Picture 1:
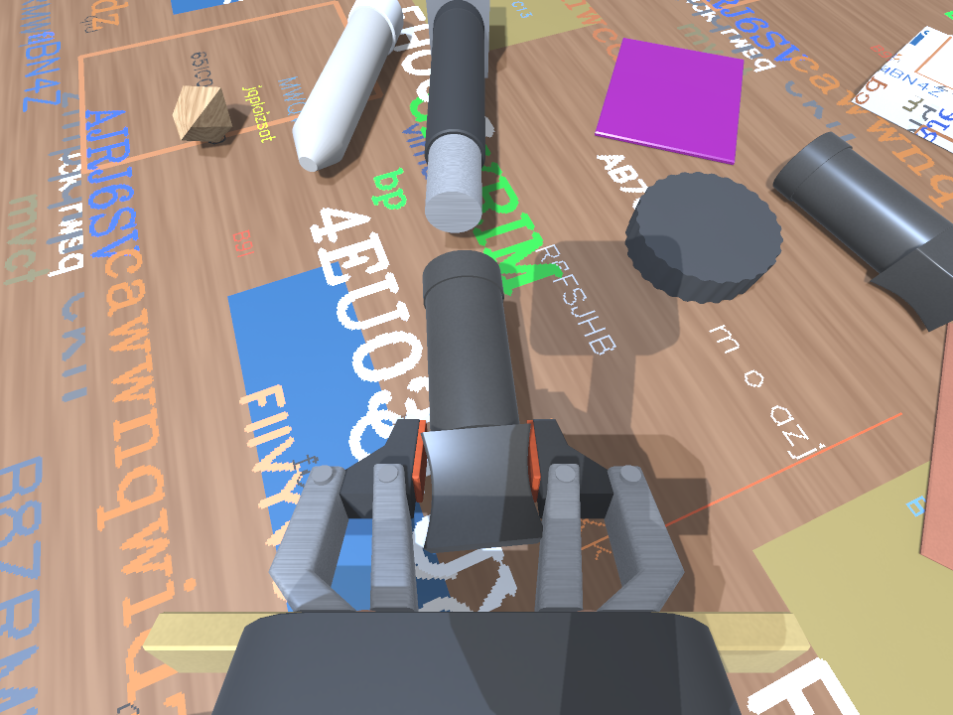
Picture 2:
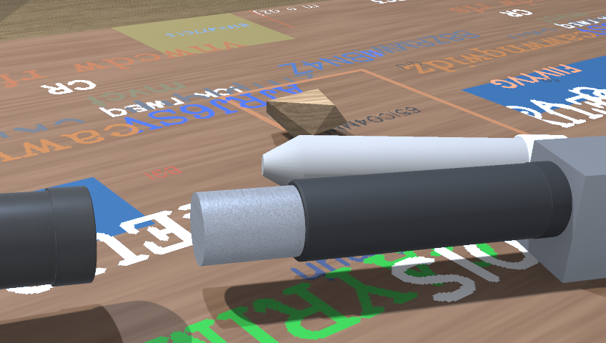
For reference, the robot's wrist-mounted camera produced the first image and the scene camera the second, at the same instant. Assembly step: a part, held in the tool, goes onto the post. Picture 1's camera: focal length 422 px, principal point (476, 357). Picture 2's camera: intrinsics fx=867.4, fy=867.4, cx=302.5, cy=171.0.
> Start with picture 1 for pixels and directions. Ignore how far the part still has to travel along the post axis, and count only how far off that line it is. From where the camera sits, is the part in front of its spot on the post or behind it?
in front
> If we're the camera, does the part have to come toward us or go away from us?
away from us
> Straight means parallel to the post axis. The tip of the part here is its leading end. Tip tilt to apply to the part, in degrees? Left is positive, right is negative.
-5°
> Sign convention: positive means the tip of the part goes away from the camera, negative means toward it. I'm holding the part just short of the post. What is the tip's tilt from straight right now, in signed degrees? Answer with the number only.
3
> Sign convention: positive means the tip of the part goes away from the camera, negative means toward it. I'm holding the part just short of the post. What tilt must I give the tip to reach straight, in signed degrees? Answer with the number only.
-3
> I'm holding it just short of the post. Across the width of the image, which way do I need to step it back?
To the left.
